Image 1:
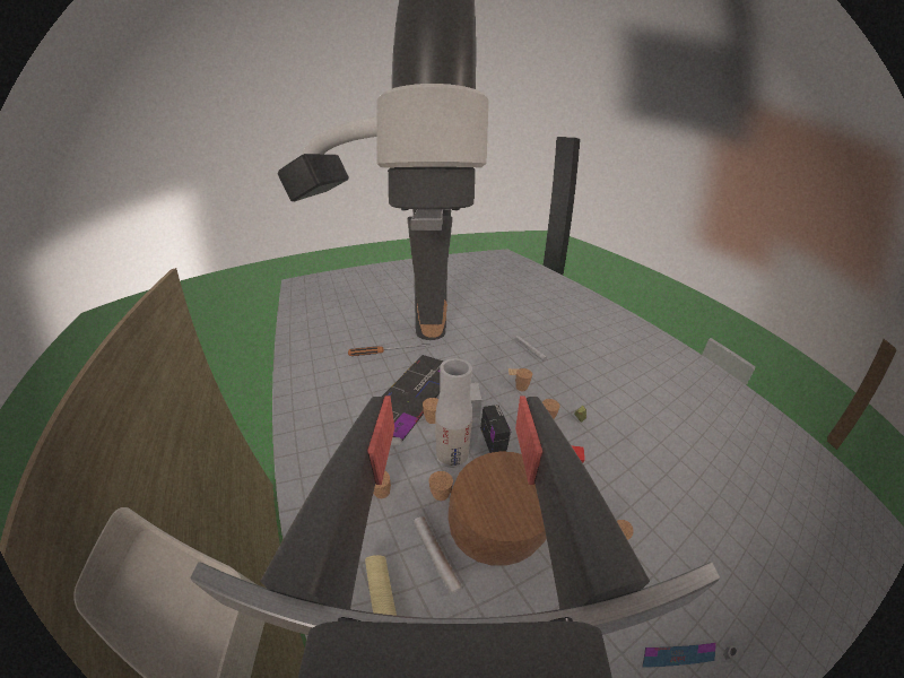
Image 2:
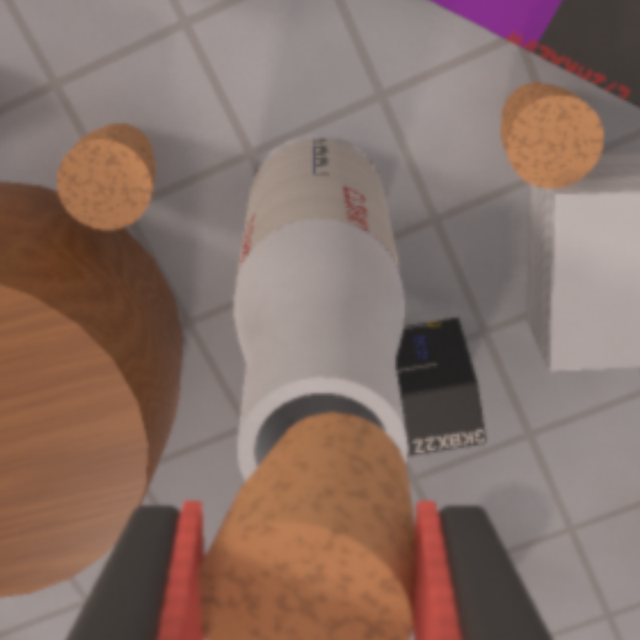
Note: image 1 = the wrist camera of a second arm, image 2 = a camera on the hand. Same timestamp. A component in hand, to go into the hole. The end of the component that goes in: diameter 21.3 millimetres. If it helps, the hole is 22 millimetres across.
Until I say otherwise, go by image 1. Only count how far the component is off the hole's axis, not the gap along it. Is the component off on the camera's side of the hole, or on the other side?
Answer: the other side
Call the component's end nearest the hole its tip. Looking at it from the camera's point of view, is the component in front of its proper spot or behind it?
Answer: behind
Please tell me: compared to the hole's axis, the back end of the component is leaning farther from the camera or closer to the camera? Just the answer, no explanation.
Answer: closer
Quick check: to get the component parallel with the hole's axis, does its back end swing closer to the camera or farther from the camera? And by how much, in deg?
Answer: farther, 10.5°
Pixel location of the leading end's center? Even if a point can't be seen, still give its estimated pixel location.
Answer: (432, 330)
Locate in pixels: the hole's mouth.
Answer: (456, 367)
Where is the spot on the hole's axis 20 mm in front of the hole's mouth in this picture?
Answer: (456, 348)
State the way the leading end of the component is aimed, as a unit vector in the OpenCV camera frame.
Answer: [-0.04, 0.76, 0.65]
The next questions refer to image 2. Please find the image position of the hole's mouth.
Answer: (322, 452)
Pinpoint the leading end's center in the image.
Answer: (340, 471)
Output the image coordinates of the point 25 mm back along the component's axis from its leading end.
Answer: (301, 610)
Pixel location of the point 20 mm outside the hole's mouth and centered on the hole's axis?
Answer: (324, 529)
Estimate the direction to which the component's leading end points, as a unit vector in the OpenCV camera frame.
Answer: [0.18, -0.40, 0.90]
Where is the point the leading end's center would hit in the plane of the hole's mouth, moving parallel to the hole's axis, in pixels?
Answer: (333, 340)
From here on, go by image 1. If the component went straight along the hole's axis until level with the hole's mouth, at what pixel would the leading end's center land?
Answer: (432, 366)
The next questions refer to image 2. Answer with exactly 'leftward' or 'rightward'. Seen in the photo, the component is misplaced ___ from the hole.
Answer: rightward
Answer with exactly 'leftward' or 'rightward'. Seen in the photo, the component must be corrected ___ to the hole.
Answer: leftward
